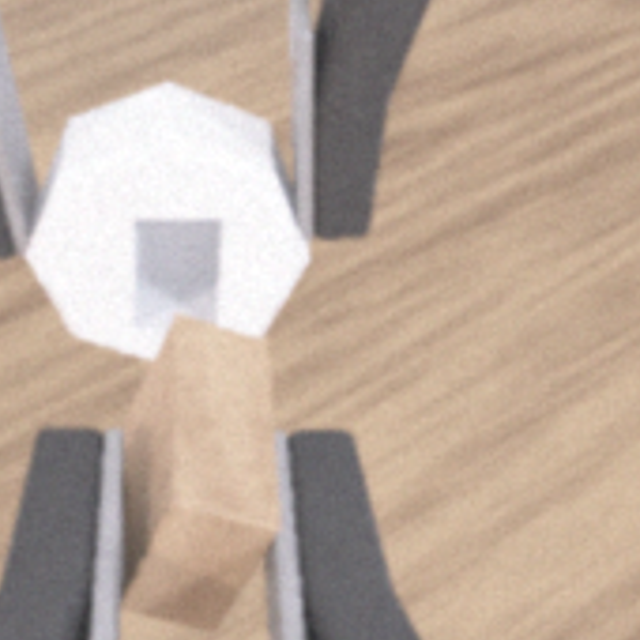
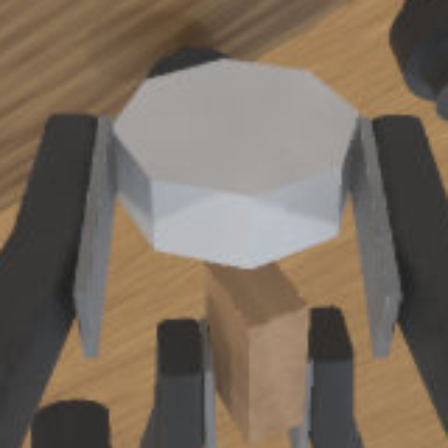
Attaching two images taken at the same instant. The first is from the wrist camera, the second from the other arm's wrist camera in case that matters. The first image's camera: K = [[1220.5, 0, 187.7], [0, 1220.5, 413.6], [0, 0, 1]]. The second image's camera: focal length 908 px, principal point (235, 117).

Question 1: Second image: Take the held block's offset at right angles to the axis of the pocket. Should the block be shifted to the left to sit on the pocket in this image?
Yes
